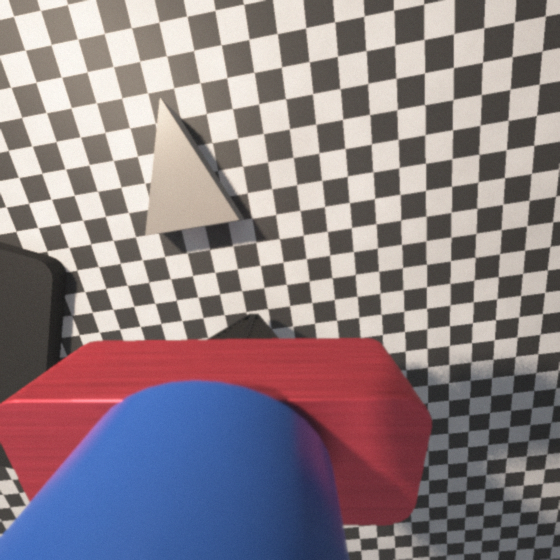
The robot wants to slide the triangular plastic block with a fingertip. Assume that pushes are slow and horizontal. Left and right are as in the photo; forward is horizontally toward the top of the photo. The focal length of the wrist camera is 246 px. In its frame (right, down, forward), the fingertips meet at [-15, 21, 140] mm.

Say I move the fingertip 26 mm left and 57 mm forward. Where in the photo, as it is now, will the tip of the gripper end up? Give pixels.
[200, 214]

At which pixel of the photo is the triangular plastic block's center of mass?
[188, 189]

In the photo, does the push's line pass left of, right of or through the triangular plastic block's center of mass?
Through it

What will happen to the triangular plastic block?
It slides along with almost no turn.
